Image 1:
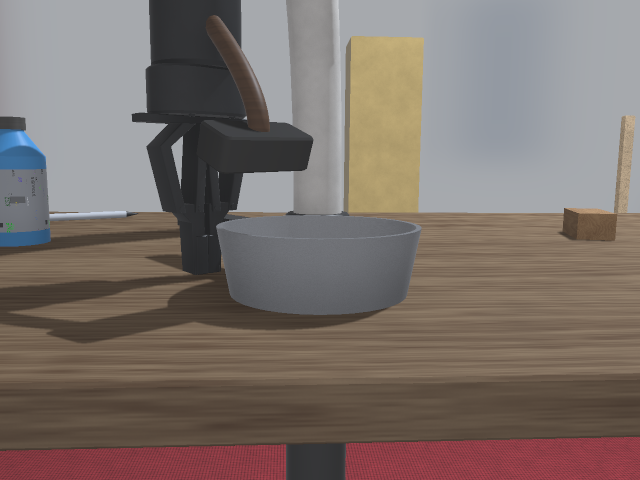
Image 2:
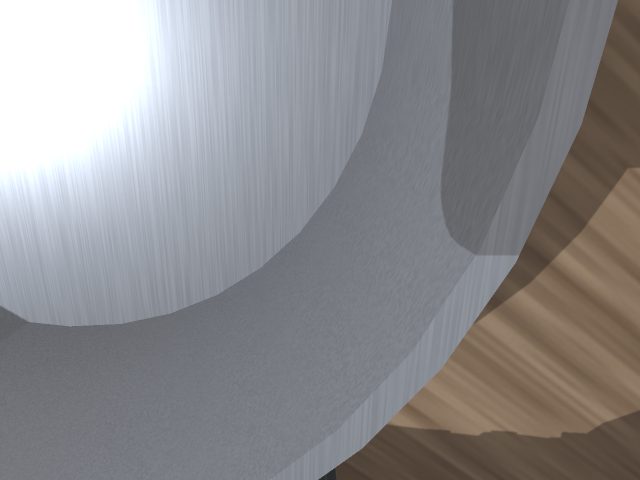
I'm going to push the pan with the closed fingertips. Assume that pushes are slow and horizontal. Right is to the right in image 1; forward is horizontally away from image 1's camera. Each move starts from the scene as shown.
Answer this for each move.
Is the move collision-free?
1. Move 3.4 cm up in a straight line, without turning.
Yes
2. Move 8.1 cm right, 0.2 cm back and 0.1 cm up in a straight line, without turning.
No
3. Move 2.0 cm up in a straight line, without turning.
Yes
